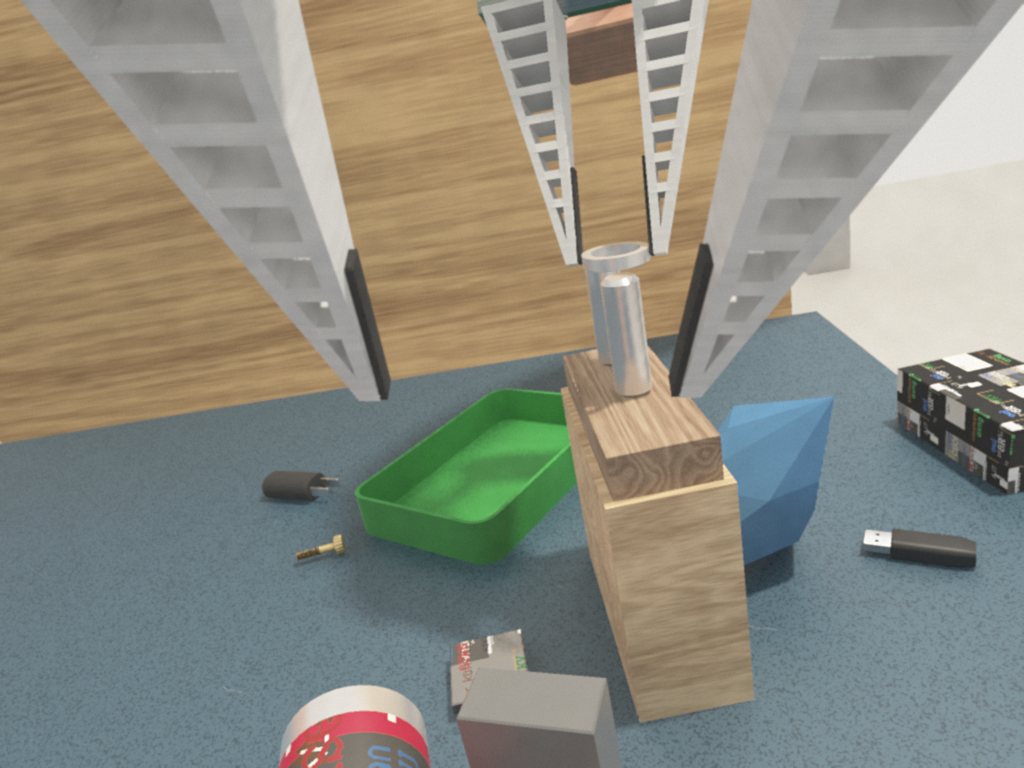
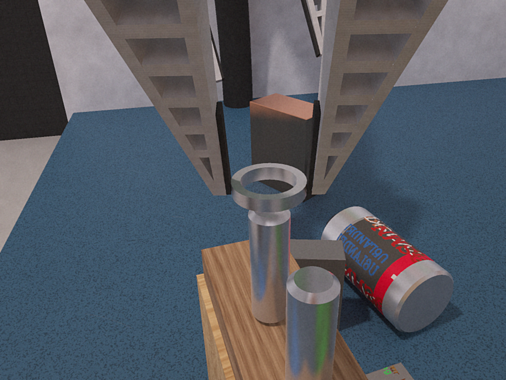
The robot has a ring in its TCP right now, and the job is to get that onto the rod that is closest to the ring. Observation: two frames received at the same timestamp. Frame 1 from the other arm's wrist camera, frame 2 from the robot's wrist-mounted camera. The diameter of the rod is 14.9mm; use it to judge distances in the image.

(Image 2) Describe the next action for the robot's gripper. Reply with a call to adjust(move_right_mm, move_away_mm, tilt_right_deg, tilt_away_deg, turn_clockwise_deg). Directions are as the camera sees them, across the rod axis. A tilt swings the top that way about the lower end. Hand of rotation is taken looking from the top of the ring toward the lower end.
adjust(0.0, -1.5, 0, 0, 0)
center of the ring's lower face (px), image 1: (616, 263)
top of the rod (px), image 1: (618, 276)
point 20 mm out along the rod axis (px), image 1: (611, 224)
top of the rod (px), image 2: (269, 208)
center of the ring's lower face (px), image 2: (268, 192)
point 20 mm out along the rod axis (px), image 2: (268, 156)
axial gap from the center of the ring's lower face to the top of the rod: 5.6 mm
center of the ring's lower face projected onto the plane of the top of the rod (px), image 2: (269, 206)
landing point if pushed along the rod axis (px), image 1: (618, 277)

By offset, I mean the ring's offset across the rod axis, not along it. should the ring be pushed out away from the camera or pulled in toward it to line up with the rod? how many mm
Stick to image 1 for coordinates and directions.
pushed out away from the camera, 1.4 mm

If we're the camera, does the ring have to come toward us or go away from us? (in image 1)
away from us
